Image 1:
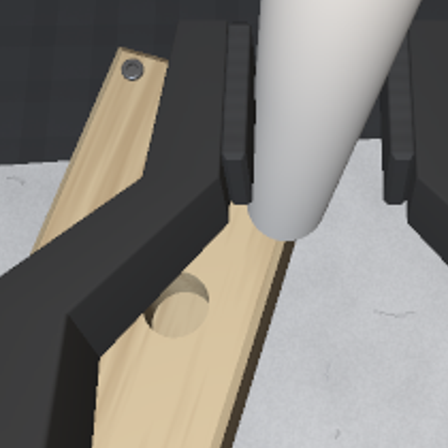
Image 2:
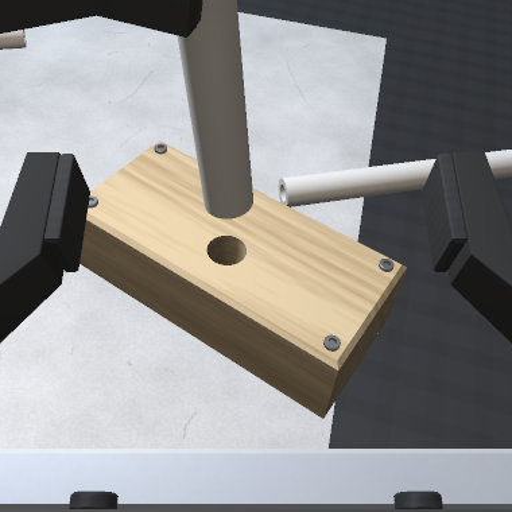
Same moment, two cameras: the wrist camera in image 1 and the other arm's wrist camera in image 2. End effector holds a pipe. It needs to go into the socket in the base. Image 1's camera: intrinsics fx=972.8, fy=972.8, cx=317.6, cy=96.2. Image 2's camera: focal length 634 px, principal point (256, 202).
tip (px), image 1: (286, 201)
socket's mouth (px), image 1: (175, 304)
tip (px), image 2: (228, 201)
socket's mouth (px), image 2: (226, 250)
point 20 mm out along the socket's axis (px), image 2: (229, 206)
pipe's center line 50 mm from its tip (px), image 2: (207, 21)
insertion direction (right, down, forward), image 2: [-0.08, 0.72, 0.69]
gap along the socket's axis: 43 mm
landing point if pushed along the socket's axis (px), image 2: (222, 305)
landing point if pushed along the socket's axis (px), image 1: (285, 274)
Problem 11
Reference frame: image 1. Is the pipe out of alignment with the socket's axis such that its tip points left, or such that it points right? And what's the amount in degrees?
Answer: left, 3°
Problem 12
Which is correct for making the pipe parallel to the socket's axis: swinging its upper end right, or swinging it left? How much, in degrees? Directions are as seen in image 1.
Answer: left, 3°
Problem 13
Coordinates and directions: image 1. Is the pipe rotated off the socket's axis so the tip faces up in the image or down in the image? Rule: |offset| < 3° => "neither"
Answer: up
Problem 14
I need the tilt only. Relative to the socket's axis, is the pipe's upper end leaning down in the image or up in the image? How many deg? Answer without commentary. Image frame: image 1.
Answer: down, 7°
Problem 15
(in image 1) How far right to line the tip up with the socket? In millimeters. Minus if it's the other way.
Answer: -21
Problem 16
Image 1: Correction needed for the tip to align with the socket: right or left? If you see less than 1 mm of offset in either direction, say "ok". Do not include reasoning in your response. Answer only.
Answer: left
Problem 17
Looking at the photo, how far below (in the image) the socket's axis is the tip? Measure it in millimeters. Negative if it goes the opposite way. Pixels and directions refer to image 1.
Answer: -6
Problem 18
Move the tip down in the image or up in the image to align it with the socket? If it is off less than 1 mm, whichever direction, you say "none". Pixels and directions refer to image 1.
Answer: down
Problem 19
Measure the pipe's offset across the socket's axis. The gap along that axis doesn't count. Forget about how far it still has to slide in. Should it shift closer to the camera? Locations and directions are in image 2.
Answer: No
